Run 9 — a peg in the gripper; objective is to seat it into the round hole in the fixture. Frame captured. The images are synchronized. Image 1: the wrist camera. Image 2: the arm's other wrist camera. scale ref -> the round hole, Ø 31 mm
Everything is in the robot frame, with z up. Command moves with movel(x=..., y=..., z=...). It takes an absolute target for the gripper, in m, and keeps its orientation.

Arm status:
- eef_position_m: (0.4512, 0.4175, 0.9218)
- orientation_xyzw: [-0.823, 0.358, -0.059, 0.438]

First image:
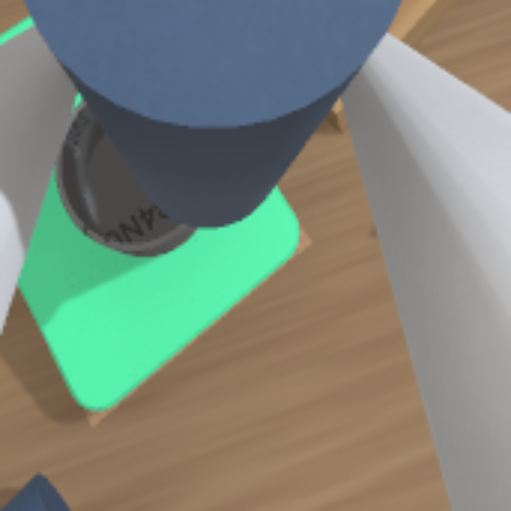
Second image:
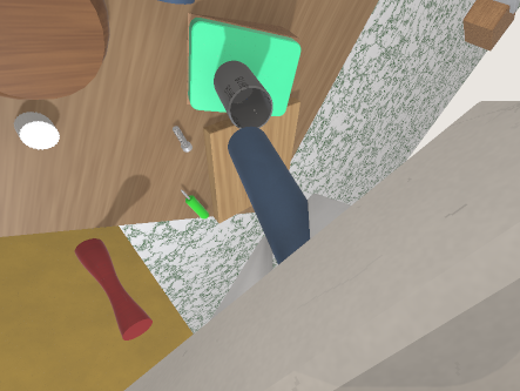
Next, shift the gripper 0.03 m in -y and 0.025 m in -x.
movel(x=0.4262, y=0.3875, z=0.9218)
